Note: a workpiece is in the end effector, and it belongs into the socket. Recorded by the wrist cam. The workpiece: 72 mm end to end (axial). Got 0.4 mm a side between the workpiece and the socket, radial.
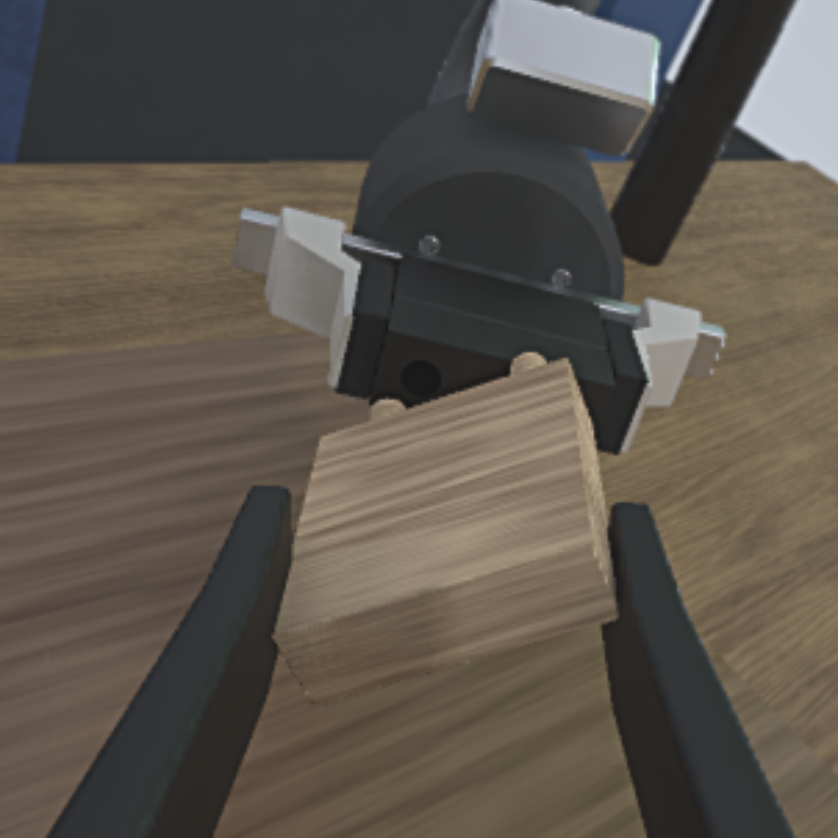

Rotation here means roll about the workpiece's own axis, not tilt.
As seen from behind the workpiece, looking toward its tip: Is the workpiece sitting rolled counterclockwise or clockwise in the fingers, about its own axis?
counterclockwise
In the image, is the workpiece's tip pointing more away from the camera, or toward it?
away
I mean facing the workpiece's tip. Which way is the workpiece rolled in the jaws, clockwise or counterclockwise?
clockwise
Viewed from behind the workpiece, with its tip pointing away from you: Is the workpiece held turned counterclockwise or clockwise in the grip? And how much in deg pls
counterclockwise, 23.7°
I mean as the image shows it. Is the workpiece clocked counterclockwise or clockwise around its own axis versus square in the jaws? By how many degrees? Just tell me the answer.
counterclockwise, 23.7°
